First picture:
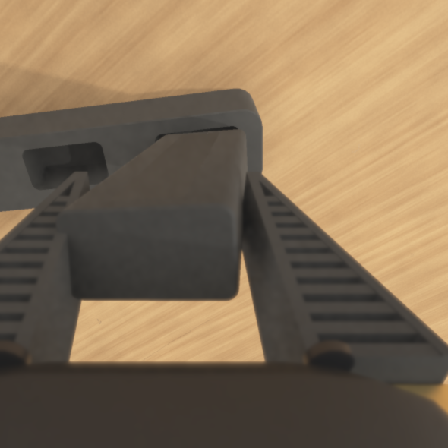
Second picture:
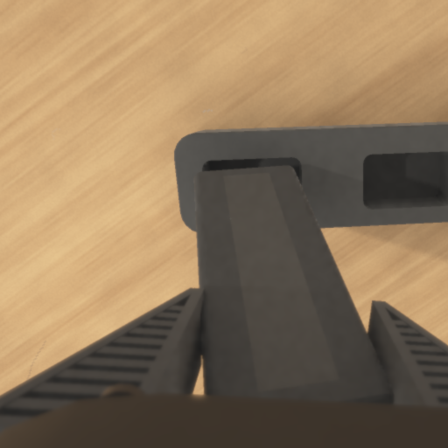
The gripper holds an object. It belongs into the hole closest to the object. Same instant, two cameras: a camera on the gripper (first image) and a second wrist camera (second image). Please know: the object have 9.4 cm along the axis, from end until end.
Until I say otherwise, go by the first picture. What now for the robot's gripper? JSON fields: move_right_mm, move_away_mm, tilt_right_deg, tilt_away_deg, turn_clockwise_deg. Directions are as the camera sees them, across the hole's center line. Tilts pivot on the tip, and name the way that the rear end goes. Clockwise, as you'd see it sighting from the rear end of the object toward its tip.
{"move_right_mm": -2.1, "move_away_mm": 1.0, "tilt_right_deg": 7, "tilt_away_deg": 17, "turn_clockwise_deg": 0}

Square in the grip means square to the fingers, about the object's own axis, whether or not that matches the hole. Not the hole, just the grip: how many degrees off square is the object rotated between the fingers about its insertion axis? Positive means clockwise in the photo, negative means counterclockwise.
-6°

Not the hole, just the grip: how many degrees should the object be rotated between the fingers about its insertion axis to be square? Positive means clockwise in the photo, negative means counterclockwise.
6°

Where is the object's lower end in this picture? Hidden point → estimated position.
[204, 155]

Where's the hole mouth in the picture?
[198, 152]

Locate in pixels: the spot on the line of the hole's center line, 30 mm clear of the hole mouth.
[202, 193]

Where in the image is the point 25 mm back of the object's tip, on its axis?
[195, 169]

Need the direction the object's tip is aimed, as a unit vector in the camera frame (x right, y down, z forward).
[0.19, -0.32, 0.93]

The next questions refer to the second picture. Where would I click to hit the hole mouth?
[253, 187]

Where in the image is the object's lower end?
[246, 193]

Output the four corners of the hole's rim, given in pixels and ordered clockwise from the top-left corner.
[201, 160], [301, 156], [303, 212], [206, 217]

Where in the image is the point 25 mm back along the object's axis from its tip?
[255, 233]

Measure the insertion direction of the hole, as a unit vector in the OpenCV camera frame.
[-0.09, -0.29, 0.95]

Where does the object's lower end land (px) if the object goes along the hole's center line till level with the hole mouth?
[247, 190]

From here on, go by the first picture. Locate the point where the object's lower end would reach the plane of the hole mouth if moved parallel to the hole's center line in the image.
[203, 149]
